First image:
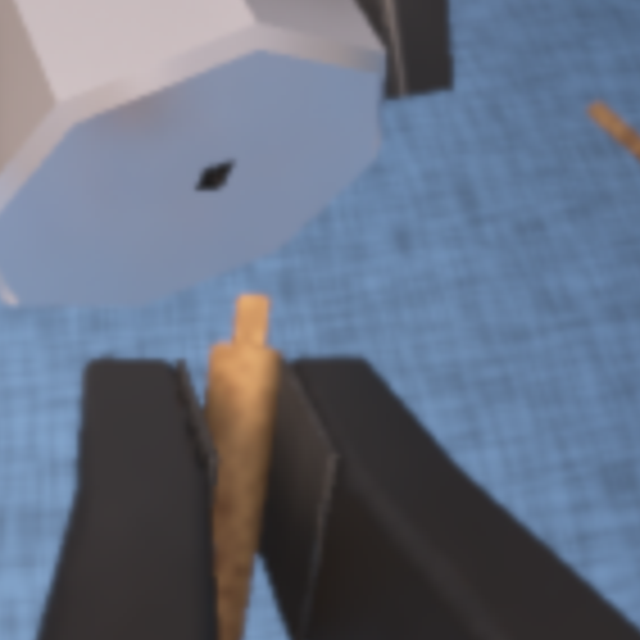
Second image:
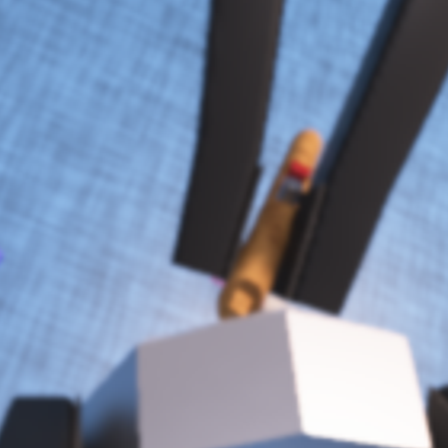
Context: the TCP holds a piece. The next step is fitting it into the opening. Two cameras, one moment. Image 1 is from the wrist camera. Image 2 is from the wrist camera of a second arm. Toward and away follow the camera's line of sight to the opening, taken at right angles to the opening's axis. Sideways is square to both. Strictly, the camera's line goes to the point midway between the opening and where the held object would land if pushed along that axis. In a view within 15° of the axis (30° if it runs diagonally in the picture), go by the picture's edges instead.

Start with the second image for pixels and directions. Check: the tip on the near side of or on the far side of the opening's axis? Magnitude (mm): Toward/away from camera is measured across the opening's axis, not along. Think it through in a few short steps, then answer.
The second image: tip at (231, 320), opening at (243, 385)
The first image: tip at (253, 298), opening at (214, 177)
Let g be the gap along the axis, d the offset away from the second image's camera, and s the offset to the right in the second image
s ≈ -0.5 mm
In the second image it looks 9.1 mm out along the axis: 0.89 g - 0.46 d = 9.1
In the first image it looks 11.5 mm out along the axis: 0.88 g + 0.35 d - 0.31 s = 11.5
Solving: g = 11.7 mm, d = 2.9 mm
Answer: 2.9 mm to the far side
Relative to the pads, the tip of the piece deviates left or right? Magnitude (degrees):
8° left
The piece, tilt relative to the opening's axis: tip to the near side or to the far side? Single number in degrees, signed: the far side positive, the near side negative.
-28
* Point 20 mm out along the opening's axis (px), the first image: (300, 363)
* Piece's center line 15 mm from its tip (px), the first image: (232, 463)
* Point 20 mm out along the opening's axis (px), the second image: (228, 260)
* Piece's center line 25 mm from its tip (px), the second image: (265, 242)
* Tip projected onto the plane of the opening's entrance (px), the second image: (240, 395)
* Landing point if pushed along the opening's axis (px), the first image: (205, 194)
